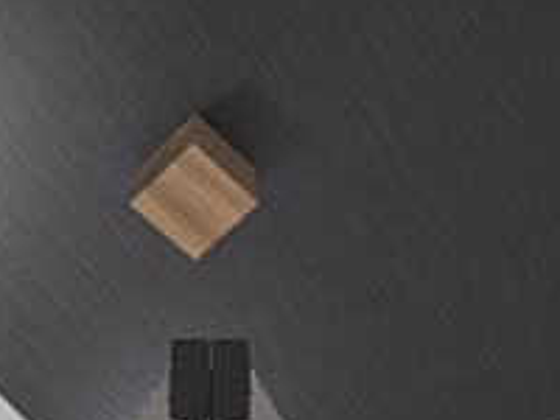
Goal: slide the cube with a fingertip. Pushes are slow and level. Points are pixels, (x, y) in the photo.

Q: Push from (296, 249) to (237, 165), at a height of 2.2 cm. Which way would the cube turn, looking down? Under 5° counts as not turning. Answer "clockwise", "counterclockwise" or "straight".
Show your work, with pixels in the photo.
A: In the photo, it goes mostly up.
The center of mass is at (195, 185). Projected to the push's height, it's at (194, 190).
The push's line passes right of the center of mass.
Pushing up, right of the center of mass, turns it counterclockwise.
Answer: counterclockwise
